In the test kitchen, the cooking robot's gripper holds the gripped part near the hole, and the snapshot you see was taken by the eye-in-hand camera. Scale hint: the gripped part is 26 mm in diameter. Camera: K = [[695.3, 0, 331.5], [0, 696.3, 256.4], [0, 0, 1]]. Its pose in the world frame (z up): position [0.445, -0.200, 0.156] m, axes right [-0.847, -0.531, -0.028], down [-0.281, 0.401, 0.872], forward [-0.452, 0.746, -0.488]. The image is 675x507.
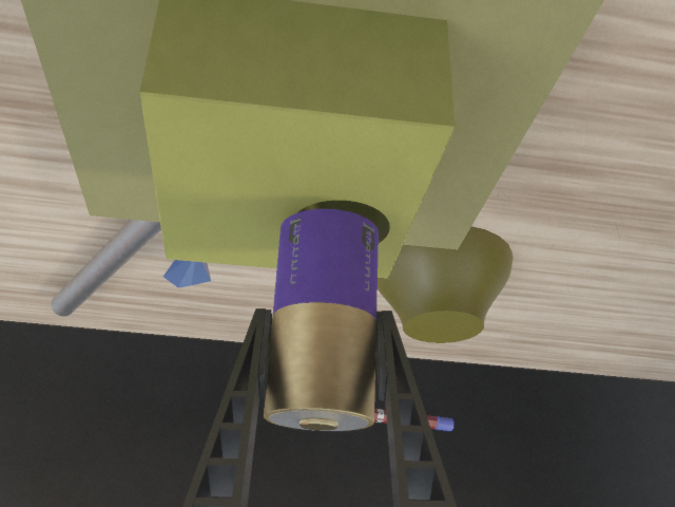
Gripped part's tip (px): (329, 231)
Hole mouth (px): (340, 227)
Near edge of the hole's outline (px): (341, 200)
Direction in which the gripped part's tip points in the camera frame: [0.05, -0.91, 0.41]
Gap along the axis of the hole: 2.1 mm
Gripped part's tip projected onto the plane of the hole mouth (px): (329, 224)

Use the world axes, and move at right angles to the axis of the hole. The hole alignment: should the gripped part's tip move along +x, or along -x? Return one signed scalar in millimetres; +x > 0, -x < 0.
-3.3

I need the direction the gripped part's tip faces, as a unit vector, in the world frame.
[0.03, -0.09, -1.00]

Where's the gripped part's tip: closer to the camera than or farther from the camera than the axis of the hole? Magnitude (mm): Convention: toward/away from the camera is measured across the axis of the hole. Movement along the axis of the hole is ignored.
1.7 mm closer

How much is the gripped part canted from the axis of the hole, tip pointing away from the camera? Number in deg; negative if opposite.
-5

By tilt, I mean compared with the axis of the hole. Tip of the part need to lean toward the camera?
No
